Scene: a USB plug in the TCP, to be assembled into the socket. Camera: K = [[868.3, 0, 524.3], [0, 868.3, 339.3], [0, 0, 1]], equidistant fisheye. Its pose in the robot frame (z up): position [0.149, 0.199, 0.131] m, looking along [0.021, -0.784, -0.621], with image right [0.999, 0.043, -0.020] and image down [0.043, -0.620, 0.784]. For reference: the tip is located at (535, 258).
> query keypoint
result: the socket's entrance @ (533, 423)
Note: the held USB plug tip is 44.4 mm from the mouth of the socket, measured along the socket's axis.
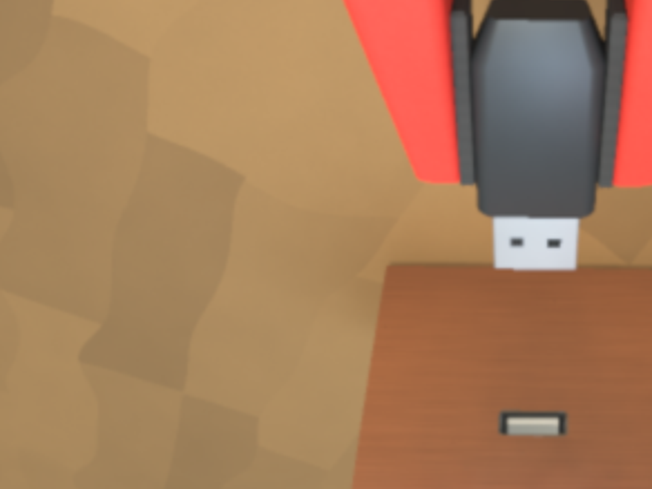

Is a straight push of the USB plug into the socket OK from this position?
Yes. It's lined up and straight, so guide it straight in.
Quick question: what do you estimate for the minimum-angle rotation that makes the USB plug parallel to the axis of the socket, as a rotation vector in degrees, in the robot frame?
[0, 0, 0]
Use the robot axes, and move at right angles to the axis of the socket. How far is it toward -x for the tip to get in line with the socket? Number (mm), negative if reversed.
0.0
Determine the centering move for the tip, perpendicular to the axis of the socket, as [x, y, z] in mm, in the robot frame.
[0.0, 0.0, 0.2]
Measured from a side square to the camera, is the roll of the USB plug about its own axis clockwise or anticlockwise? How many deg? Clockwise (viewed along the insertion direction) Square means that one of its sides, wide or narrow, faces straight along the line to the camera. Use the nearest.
0 deg
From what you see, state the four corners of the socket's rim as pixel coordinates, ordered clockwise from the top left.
(500, 411), (566, 412), (566, 434), (499, 433)
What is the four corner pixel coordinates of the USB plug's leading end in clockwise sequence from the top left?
(495, 247), (575, 248), (576, 270), (494, 269)
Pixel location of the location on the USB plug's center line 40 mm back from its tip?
(538, 24)
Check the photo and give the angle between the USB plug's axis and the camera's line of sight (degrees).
44 deg
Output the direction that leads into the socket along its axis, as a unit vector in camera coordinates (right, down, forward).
[0.00, 0.62, 0.78]
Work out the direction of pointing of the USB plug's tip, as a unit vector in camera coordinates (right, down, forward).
[0.00, 0.62, 0.78]
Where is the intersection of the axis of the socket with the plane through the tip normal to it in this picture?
(535, 259)
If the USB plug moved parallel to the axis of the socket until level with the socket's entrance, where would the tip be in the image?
(533, 422)
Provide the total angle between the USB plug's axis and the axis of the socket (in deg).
0 deg
